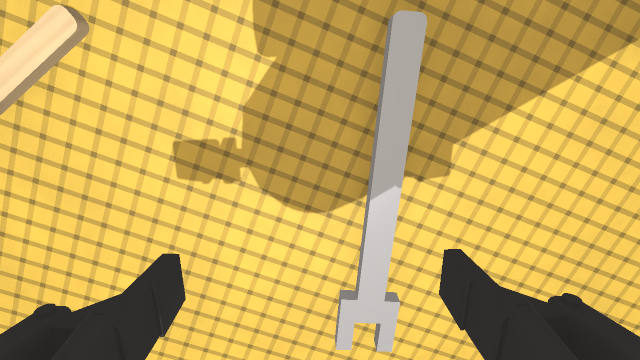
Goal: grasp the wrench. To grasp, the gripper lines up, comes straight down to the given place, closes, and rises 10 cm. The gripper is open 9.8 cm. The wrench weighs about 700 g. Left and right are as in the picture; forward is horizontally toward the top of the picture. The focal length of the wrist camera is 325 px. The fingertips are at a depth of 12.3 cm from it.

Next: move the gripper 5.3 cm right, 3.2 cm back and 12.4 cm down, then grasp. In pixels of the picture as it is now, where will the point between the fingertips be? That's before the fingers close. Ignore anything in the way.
(380, 218)

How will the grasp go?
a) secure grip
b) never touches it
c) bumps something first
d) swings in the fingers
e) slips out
a

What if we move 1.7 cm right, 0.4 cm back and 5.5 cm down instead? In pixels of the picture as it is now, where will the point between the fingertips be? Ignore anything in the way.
(343, 223)

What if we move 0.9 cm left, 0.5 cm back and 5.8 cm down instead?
(296, 222)

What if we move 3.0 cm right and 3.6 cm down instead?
(373, 231)

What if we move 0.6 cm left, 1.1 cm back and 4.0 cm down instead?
(300, 248)

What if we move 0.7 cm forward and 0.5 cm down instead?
(313, 251)

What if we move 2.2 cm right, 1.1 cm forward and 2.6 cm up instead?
(388, 290)

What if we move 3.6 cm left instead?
(218, 275)
